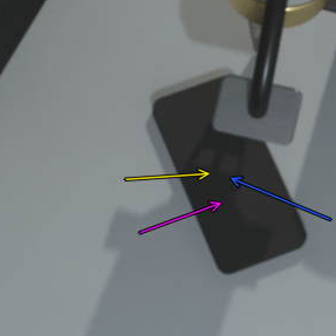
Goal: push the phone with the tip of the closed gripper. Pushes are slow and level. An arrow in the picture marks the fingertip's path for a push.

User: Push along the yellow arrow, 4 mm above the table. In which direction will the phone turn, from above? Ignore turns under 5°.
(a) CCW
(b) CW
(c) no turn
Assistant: c
